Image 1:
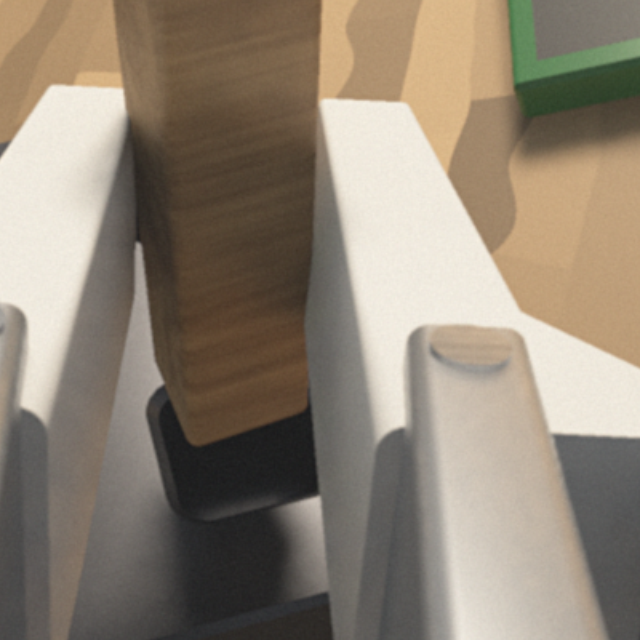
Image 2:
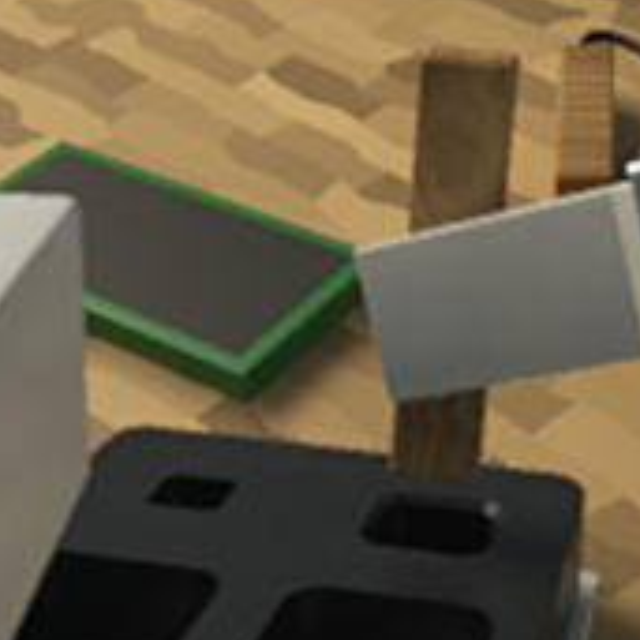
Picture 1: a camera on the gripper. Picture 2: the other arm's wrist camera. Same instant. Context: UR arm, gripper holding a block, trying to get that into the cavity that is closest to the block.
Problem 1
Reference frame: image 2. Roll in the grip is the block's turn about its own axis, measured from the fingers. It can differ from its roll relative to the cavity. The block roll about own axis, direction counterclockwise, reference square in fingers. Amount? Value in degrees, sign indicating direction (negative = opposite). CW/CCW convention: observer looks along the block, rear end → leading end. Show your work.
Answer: Across its leading end, its midline runs from (398, 459) to (474, 468)
Square in the fingers, that would run from (403, 454) to (470, 473)
So it's rolled about 23° counterclockwise
Final answer: +23

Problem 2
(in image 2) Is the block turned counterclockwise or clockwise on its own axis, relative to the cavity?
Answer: Counterclockwise

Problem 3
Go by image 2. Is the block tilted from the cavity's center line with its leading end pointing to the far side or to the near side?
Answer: Near side

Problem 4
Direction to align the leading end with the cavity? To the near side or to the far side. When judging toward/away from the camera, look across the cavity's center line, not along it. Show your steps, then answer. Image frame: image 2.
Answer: Image 2: leading end at (436, 464), cavity at (432, 522)
Image 1: leading end at (229, 384), cavity at (242, 434)
Let g be the gap along the axis, d the offset away from image 2's camera, and s the offset to the right in image 2
s ≈ 0.3 mm
In image 2 it looks 9.5 mm out along the axis: 0.9 g + 0.43 d = 9.5
In image 1 it looks -1.0 mm across the axis (right is positive): 0.93 d + 0.36 s = -1.0
Solving: g = 11.1 mm, d = -1.2 mm
Final answer: Far side
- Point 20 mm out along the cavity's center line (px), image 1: (232, 328)
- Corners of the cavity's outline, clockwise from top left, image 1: (151, 393), (295, 357), (341, 479), (184, 520)
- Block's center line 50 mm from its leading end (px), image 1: (214, 34)
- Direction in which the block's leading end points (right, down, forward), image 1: [0.03, 0.70, 0.71]
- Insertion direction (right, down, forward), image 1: [0.07, 0.72, 0.69]
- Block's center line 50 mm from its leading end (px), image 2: (462, 161)
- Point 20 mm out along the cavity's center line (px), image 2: (436, 410)
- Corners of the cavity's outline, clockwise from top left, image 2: (390, 492), (498, 505), (478, 554), (362, 539)
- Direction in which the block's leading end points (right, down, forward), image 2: [-0.08, 0.95, 0.31]
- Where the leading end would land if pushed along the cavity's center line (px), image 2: (434, 525)
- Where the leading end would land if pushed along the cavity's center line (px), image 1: (235, 440)
